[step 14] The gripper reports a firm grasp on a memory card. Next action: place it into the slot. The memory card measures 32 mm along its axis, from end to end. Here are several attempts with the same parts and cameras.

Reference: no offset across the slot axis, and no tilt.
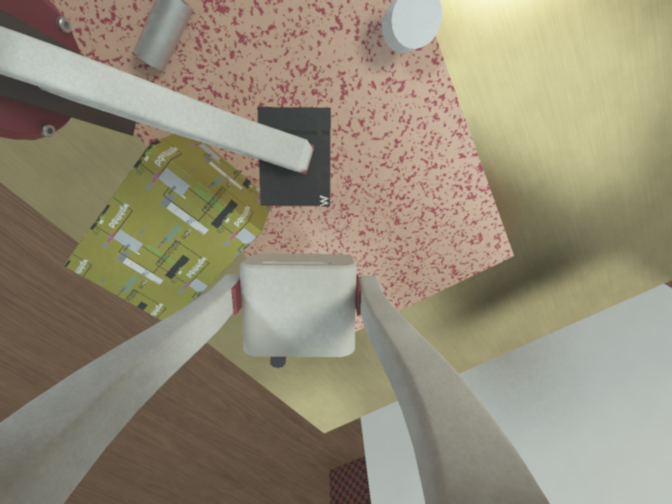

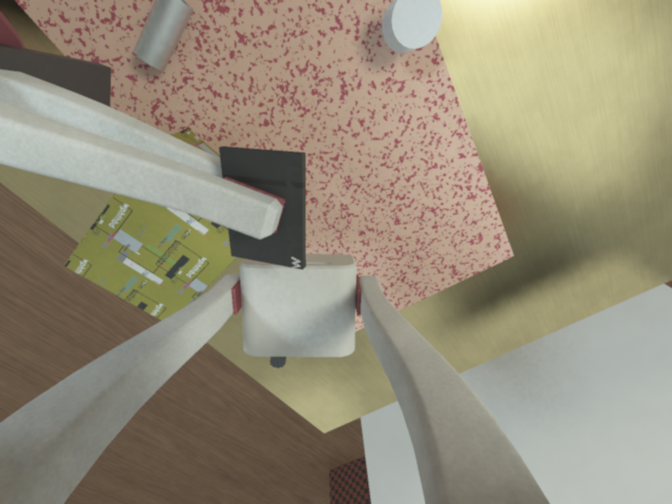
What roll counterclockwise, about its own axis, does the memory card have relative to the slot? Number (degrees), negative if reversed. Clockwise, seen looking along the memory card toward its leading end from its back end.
-18.1
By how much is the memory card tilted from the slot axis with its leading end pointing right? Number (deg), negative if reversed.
0.8
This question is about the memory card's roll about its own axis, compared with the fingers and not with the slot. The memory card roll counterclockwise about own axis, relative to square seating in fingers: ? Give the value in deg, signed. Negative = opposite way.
-12.1
